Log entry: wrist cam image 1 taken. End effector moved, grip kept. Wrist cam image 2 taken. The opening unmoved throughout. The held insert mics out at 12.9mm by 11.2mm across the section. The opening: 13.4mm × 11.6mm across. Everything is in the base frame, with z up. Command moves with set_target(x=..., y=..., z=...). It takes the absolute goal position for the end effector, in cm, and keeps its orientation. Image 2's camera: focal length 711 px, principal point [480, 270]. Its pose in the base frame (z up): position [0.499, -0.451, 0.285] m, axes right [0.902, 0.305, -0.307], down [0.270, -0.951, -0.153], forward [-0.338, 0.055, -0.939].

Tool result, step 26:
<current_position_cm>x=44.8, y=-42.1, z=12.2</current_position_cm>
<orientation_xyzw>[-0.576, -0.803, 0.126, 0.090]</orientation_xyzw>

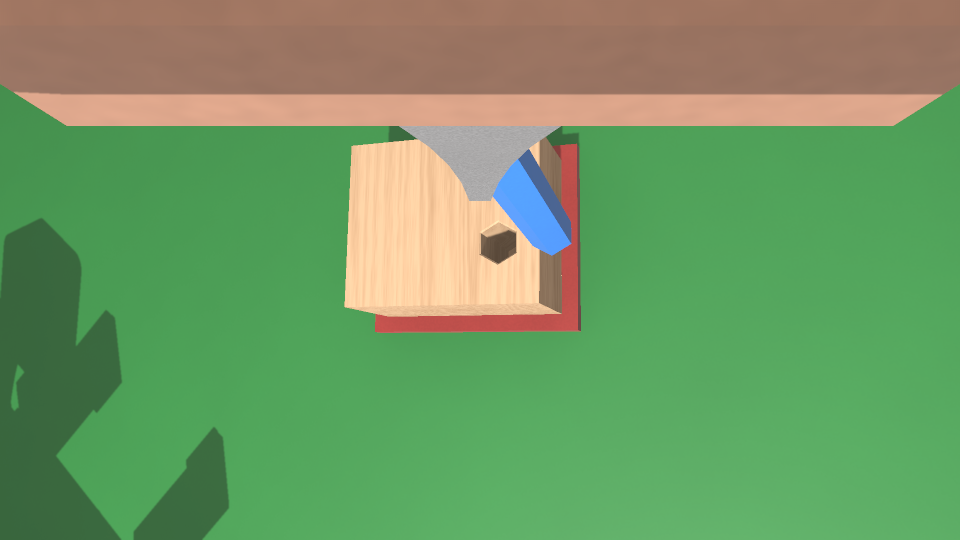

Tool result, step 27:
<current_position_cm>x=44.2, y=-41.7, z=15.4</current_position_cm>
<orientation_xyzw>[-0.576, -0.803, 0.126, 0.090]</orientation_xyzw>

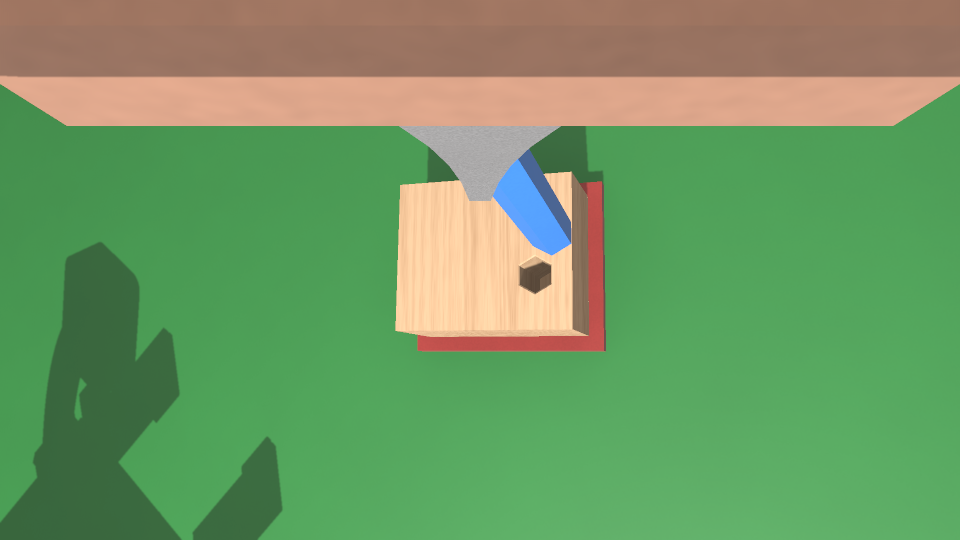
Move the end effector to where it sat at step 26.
set_target(x=44.8, y=-42.1, z=12.2)
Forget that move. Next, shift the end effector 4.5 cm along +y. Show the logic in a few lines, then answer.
Now at x=44.2, y=-41.7, z=15.4
Move by x=0.0, y=4.5, z=0.0
x: 44.2 + 0.0 = 44.2
y: -41.7 + 4.5 = -37.2
z: 15.4 + 0.0 = 15.4
Answer: set_target(x=44.2, y=-37.2, z=15.4)
